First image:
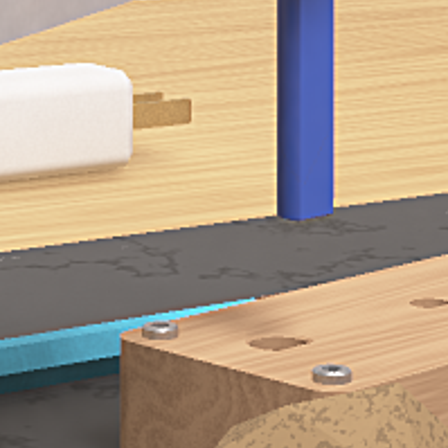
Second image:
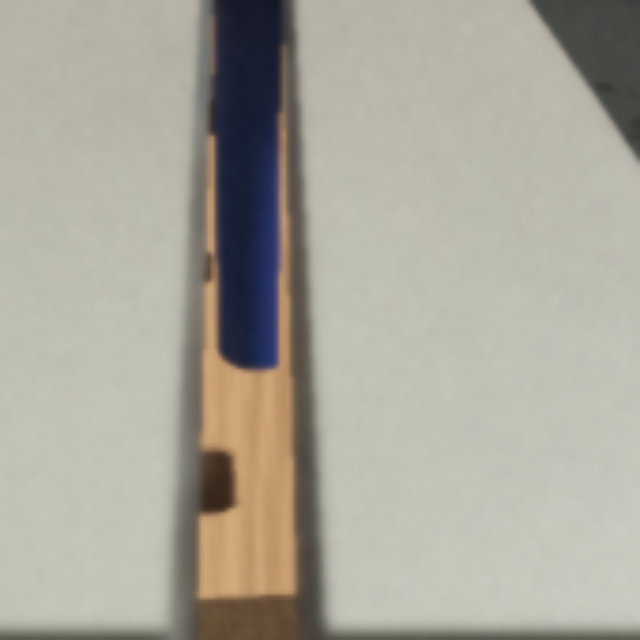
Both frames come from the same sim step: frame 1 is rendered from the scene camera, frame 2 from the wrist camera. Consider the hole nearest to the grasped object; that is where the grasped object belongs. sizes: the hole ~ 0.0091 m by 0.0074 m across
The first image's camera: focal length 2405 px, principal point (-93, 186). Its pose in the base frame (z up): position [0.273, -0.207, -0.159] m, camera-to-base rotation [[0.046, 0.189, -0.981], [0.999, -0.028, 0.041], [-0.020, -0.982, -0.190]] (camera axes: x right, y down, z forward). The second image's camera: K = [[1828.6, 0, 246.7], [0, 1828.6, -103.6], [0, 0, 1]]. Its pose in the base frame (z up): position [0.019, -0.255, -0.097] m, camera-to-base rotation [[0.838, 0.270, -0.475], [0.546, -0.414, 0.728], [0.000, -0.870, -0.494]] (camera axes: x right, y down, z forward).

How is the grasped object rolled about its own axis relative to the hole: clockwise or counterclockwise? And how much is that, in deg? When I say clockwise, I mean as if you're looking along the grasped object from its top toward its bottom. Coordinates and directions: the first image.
Clockwise, 3°
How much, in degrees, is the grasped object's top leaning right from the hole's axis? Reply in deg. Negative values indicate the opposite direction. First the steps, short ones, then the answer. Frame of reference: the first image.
Bottom at (305, 216)
20 mm back along its center line: (305, 75)
If it were straight, that would be at (307, 75)
The difference has a component of 1.4 px left
At about 7.28 px/mm, that's 1.4 / 7.28 = 0.2 mm
Its top leans asin(0.2 / 20) = 1° that way, so its bottom points right
Final answer: -1
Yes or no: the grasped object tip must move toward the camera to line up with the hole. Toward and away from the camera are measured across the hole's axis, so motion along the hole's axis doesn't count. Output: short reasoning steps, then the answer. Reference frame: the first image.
The first image: bottom at (305, 216), hole at (280, 342)
The second image: bottom at (255, 345), hole at (206, 478)
Let g be the gap along the axis, d the offset away from the first image's camera, and s the offset to the right in the first image
s ≈ 3.4 mm
In the first image it looks 17.8 mm out along the axis: 0.97 g + 0.25 d = 17.8
In the second image it looks 5.2 mm across the axis (right is positive): -0.69 d + 0.73 s = 5.2
Solving: g = 19.4 mm, d = -3.9 mm
Final answer: No
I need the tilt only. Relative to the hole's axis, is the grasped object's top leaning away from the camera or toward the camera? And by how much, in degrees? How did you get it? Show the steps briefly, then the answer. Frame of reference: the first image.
If it were straight, the grasped object would be seen about 78° from end-on
It's seen about 78° from end-on
Its top leans 78 - 78 = 0°
Final answer: 0°
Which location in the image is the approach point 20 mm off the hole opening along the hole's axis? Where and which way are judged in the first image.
(281, 206)
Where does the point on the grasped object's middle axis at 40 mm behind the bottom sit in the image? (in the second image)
(256, 19)
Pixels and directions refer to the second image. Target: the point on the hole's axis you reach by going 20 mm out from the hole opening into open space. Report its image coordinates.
(204, 338)
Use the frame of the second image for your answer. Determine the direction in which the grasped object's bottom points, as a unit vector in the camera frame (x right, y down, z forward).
[0.00, 0.86, 0.51]
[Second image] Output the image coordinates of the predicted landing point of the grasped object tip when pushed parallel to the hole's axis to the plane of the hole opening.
(255, 481)
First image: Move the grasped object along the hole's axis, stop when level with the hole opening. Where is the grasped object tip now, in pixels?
(304, 349)
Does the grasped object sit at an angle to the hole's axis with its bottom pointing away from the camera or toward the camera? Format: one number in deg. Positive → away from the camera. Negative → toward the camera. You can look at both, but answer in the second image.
1
